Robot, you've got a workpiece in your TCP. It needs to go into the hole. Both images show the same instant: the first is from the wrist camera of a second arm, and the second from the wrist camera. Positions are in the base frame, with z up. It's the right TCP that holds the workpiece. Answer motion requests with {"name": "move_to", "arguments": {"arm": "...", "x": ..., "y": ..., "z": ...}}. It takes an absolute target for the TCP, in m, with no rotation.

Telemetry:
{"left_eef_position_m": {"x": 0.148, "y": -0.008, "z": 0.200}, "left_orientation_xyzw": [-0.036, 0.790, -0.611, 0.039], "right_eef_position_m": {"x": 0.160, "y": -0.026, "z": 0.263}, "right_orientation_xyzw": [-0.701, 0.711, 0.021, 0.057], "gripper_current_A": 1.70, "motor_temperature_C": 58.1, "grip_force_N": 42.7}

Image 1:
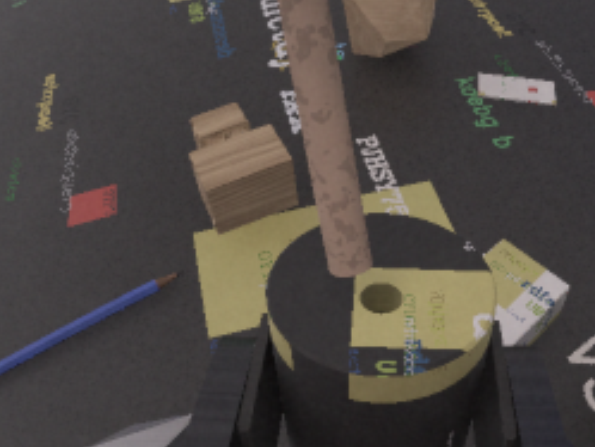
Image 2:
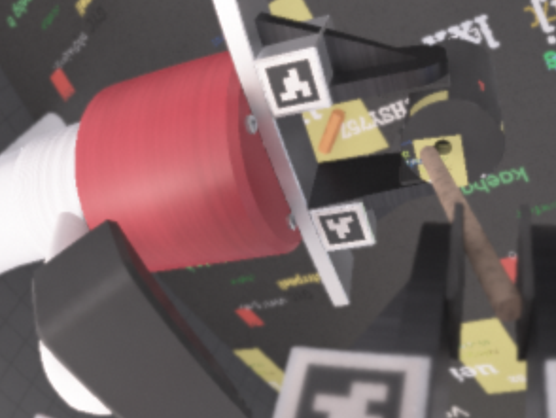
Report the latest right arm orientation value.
[-0.701, 0.711, 0.021, 0.057]

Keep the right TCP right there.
{"name": "move_to", "arguments": {"arm": "right", "x": 0.160, "y": -0.026, "z": 0.263}}
